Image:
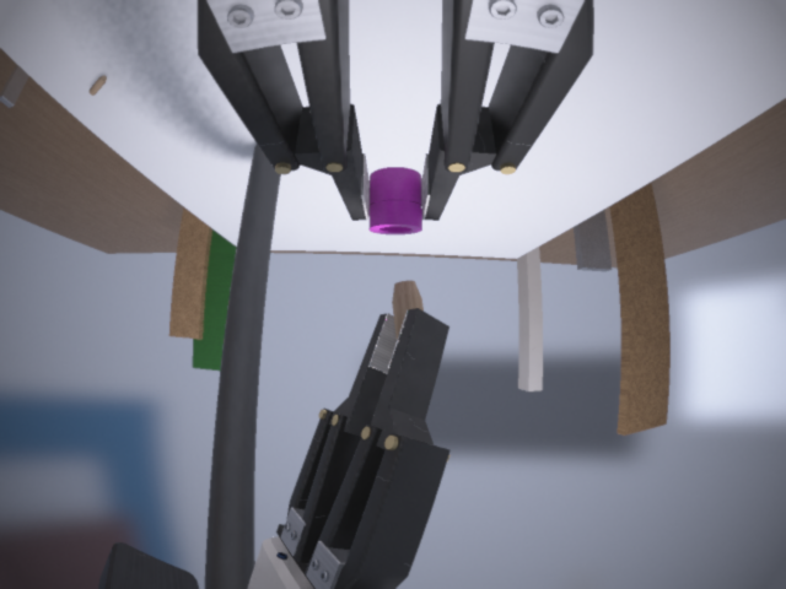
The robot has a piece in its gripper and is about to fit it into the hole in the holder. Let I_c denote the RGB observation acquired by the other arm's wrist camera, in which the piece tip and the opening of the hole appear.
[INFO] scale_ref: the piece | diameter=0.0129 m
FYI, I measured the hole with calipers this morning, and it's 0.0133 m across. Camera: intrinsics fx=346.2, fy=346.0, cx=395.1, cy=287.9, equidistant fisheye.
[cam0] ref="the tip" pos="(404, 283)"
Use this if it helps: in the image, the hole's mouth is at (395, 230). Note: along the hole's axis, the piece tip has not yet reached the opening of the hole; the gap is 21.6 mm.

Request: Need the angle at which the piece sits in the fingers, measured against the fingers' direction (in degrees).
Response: 28

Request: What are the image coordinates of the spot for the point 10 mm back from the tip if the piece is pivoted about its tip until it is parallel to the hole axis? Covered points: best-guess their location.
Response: (404, 306)

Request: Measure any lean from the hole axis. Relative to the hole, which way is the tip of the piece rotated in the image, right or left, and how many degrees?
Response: Left, 7 degrees

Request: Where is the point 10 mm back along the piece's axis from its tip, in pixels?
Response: (407, 306)

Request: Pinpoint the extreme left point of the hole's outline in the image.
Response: (379, 230)

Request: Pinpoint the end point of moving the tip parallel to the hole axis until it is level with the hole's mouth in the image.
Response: (404, 233)

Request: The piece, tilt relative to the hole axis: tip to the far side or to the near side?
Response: Far side

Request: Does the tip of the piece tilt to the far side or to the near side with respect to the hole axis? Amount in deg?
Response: 9 degrees to the far side

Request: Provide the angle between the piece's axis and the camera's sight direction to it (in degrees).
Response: 78

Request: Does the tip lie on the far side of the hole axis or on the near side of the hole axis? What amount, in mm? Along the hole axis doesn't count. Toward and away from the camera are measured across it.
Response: Unclear from this view: somewhere between 2.0 mm to the far side and 13.0 mm to the far side. A closer look or another angle would help.

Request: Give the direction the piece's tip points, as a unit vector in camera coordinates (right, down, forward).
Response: [-0.12, -0.97, 0.19]
